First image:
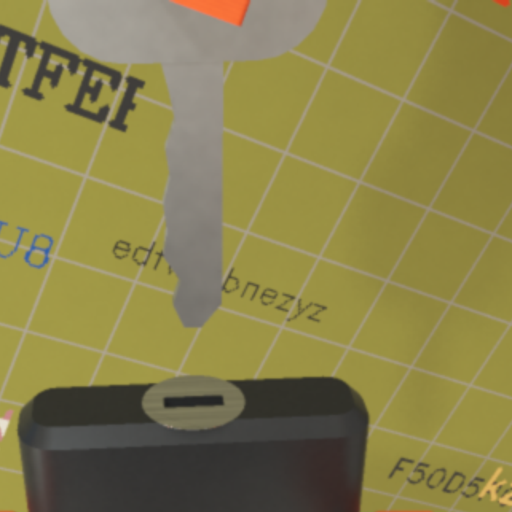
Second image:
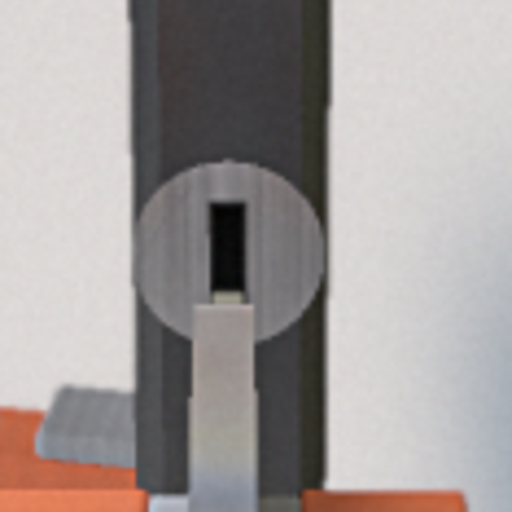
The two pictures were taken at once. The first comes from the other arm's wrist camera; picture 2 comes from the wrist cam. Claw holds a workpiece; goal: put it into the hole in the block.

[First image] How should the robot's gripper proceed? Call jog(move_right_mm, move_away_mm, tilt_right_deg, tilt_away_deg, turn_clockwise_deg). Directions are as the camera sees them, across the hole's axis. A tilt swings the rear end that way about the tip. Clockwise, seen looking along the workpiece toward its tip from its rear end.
jog(0.0, 0.0, 0, 0, 0)
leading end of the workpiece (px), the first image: [192, 323]
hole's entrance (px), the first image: [193, 401]
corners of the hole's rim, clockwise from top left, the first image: [163, 397], [222, 395], [224, 405], [164, 408]
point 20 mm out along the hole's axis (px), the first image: [191, 251]
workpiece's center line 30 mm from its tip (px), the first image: [188, 60]
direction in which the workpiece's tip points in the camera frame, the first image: [0.01, 0.81, 0.59]
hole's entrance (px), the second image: [228, 254]
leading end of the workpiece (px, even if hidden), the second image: [227, 312]
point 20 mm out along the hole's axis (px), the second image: [227, 366]
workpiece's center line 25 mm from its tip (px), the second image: [226, 472]
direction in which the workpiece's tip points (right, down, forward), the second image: [0.00, -0.39, 0.92]
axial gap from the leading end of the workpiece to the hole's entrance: 10.9 mm
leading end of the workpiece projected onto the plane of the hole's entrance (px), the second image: [228, 254]
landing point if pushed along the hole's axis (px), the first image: [193, 401]
